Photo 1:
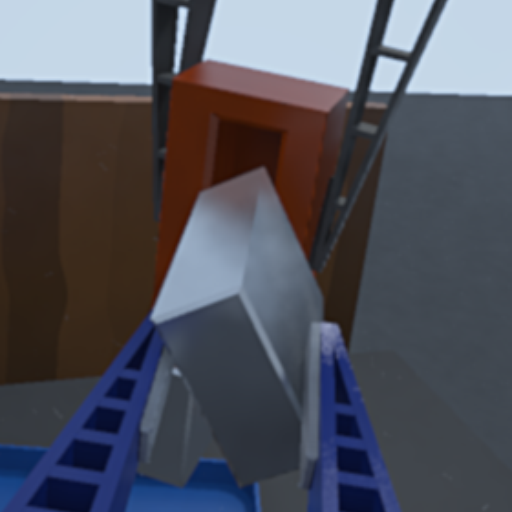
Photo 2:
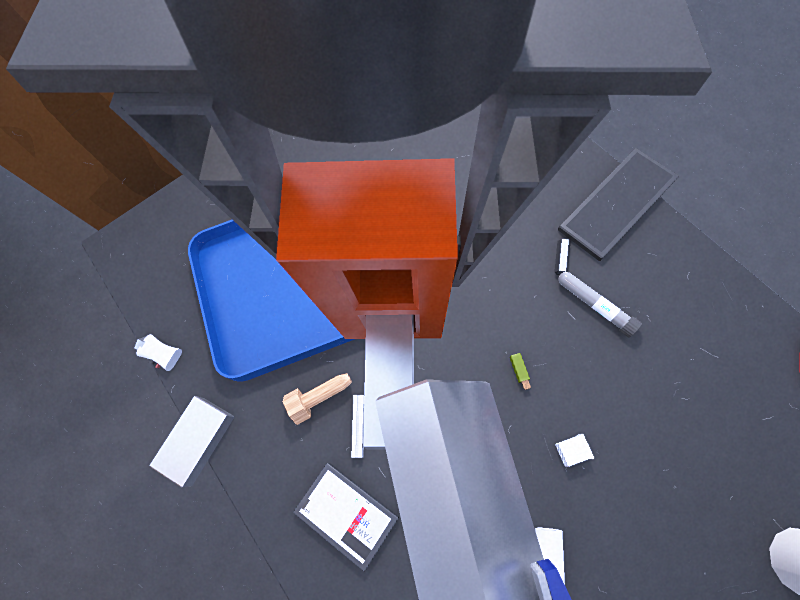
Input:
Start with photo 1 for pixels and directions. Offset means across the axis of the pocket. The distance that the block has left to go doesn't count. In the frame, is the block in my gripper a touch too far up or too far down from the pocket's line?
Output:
down

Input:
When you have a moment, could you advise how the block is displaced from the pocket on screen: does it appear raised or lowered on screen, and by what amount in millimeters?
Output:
Lowered, 1.6 mm

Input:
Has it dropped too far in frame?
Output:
Yes

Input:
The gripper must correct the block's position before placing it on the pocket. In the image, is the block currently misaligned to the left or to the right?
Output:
To the right

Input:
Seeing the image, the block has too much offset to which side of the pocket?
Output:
The right

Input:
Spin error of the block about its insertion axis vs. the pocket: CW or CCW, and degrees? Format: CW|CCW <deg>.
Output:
CCW 31.9

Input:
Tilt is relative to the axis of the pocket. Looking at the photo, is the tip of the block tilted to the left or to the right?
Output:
To the left.

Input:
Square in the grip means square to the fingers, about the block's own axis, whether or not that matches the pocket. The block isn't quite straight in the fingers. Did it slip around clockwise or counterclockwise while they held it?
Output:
It slipped around counterclockwise, 31.9 degrees.

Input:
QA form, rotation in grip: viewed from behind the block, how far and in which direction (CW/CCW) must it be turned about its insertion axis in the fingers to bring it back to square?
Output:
31.9° CW

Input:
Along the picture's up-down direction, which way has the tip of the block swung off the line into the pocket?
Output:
Downward

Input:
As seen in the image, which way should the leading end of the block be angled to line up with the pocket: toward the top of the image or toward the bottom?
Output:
top

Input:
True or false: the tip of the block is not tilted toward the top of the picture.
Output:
True
